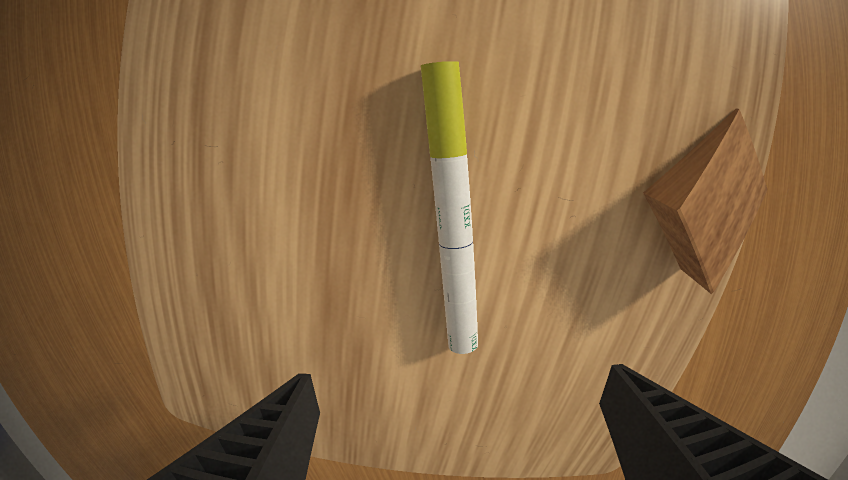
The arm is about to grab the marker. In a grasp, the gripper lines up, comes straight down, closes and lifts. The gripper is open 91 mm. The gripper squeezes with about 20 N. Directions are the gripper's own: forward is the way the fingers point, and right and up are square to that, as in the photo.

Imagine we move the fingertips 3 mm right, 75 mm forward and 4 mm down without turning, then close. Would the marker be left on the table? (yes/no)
yes

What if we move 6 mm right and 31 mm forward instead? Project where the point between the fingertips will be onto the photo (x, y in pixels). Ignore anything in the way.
(474, 337)

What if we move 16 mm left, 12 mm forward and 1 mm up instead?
(413, 370)

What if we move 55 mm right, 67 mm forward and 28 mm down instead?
(560, 337)

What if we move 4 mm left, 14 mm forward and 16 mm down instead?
(448, 402)

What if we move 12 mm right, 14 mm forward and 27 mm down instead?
(490, 420)

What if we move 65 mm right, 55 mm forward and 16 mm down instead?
(591, 328)

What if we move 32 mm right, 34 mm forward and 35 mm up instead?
(552, 243)

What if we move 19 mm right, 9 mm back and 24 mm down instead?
(520, 463)
